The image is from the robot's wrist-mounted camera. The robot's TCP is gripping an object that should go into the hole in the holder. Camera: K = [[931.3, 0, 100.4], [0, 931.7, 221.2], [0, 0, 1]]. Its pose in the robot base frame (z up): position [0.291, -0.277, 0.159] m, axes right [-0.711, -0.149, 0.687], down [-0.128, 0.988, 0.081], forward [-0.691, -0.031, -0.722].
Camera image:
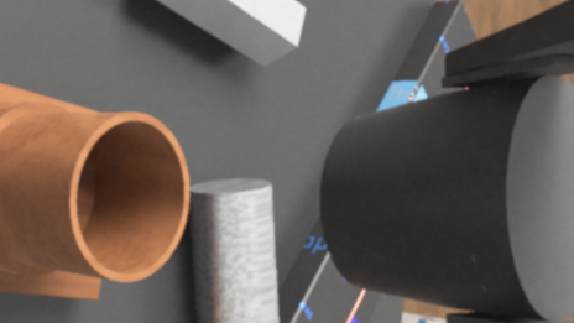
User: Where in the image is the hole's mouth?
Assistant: (133, 197)

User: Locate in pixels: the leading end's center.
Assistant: (368, 202)

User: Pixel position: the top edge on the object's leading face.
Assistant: (369, 116)

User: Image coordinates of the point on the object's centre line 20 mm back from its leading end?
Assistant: (524, 198)

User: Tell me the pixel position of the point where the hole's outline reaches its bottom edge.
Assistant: (127, 274)

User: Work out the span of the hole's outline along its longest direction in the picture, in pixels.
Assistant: 154 px

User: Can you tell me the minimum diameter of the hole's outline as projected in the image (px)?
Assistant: 107 px

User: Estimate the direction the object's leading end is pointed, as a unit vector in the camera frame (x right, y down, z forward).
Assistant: [-0.69, 0.01, 0.72]

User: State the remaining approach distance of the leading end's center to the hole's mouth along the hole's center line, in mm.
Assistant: 47.9 mm

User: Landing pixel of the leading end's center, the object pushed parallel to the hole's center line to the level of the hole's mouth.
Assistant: (113, 183)

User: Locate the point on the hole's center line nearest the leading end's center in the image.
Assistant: (387, 220)

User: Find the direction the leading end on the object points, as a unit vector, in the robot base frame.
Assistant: [-0.01, 0.09, -1.00]

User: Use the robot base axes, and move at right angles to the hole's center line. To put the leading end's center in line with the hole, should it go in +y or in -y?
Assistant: +y

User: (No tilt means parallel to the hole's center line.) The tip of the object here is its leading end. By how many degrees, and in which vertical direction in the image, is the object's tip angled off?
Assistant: 5° down

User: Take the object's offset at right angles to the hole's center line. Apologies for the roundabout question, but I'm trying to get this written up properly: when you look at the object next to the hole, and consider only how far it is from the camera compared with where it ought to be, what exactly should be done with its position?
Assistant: Move it farther from the camera

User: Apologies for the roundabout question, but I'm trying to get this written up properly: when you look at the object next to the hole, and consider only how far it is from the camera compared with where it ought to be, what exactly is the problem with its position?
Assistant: It's too close to the camera

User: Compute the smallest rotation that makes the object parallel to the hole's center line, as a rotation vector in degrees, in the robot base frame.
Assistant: [-5, -1, 0]
